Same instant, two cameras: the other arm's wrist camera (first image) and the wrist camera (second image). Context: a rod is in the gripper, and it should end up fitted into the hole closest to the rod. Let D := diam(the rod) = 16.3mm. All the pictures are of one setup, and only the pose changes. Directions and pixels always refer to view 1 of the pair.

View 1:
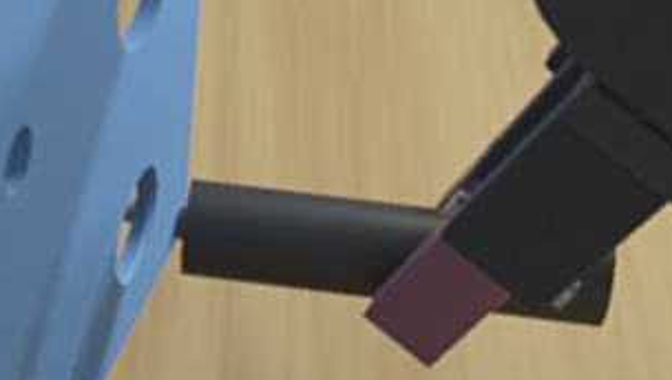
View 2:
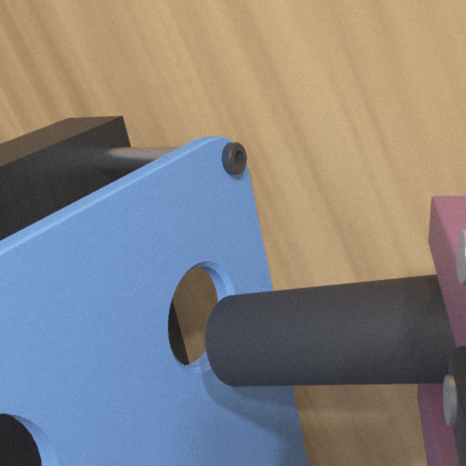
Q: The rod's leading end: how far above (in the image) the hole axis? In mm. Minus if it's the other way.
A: 1.8
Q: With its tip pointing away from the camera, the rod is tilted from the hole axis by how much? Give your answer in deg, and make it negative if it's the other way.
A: -7.9
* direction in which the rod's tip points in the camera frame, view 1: [-0.99, -0.13, 0.08]

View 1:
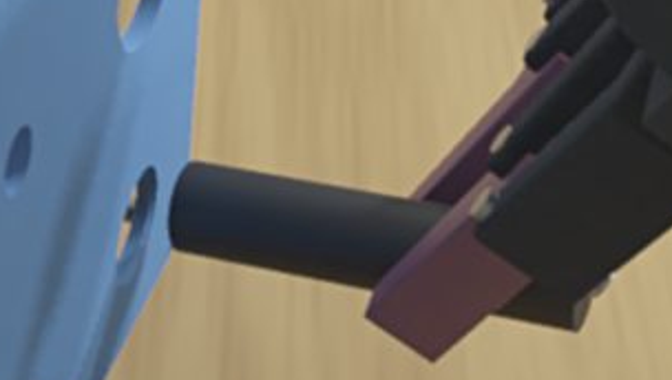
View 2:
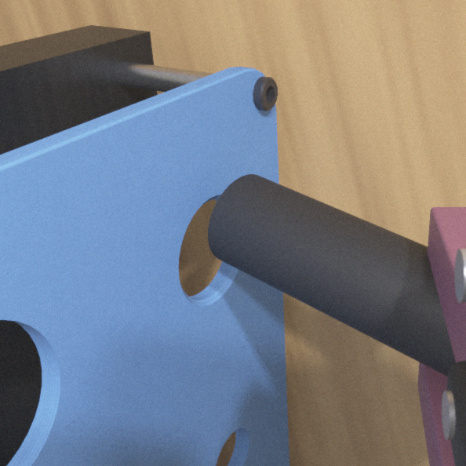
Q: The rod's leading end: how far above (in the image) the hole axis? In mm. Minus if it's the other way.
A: 5.3
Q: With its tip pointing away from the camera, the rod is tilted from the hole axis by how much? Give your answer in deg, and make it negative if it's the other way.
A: 10.8
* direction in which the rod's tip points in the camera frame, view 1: [-0.90, -0.19, 0.40]

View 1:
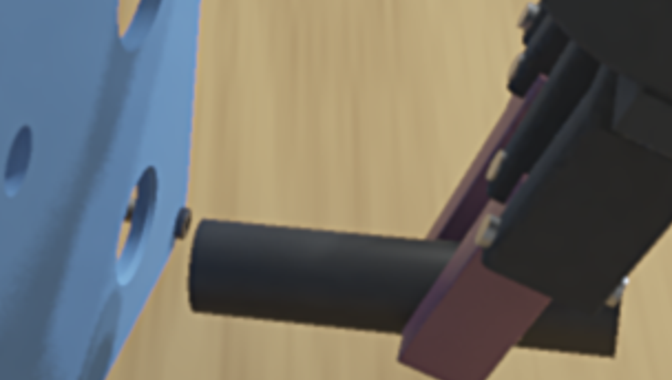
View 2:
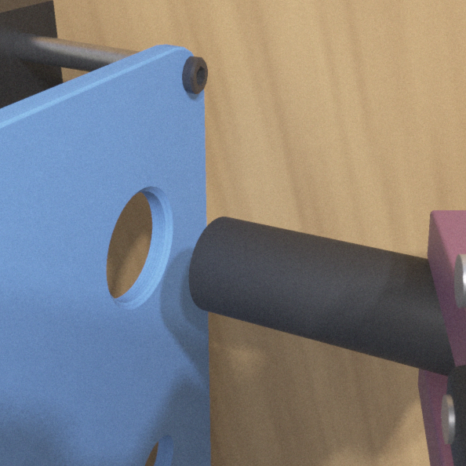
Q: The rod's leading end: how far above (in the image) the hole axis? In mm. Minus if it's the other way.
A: -4.0
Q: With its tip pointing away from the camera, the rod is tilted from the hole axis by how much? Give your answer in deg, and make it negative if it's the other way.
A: 1.7
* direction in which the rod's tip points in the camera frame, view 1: [-0.96, -0.10, 0.25]

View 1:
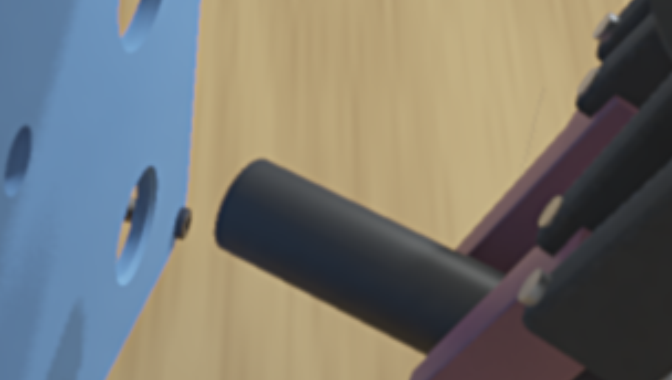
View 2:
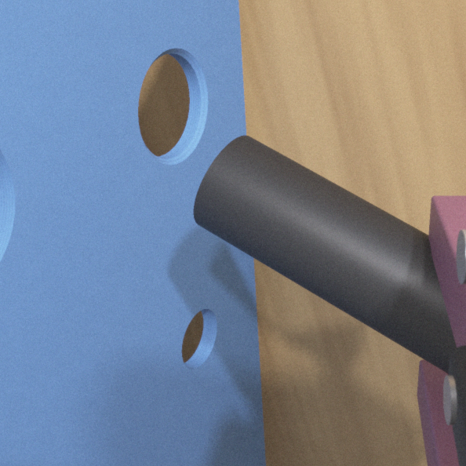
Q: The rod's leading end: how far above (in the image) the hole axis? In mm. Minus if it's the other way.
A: 7.7
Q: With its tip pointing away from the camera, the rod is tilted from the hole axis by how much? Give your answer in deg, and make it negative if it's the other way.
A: 15.8
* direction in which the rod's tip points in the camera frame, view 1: [-0.78, -0.43, 0.45]

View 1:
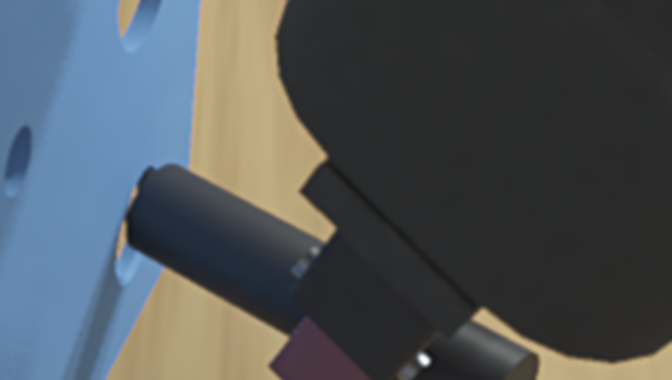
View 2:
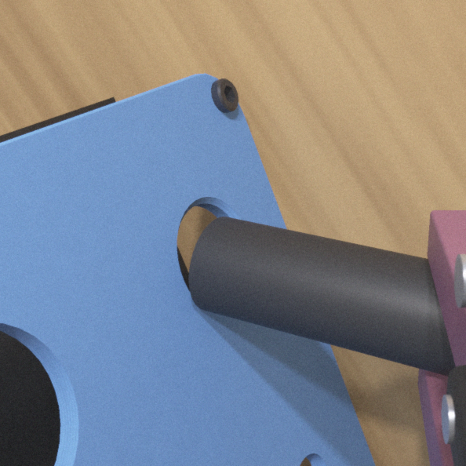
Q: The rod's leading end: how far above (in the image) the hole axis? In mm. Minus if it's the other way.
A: 3.8
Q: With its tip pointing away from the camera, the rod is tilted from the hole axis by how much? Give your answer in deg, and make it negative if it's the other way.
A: 17.5
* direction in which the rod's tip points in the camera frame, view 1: [-0.76, -0.44, 0.48]
